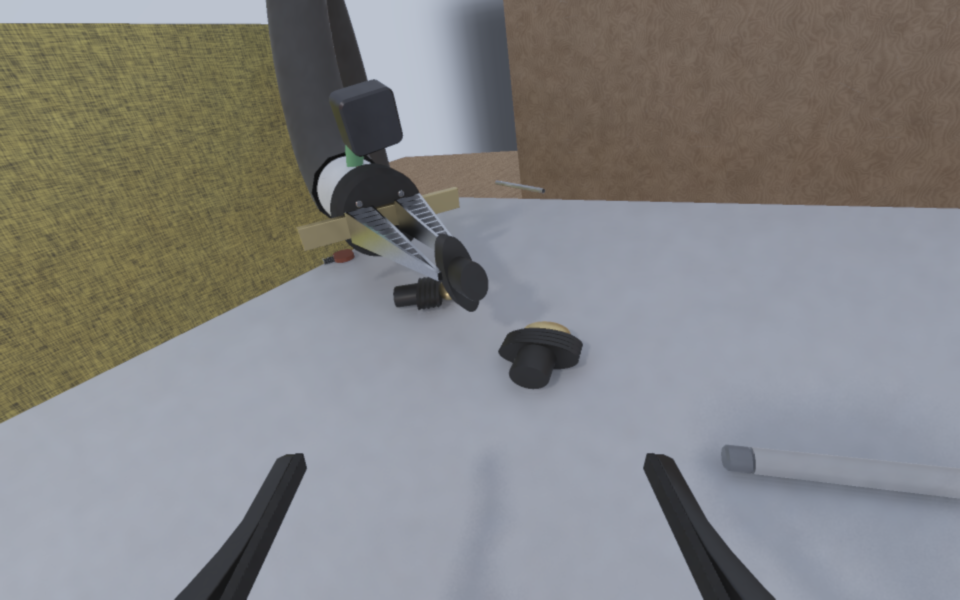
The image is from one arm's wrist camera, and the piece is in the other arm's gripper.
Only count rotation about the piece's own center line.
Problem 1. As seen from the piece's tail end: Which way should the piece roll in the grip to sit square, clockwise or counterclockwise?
counterclockwise
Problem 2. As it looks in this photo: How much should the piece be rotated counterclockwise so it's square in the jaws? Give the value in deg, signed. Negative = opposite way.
-6
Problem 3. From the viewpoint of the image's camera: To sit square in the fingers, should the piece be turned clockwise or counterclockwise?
clockwise
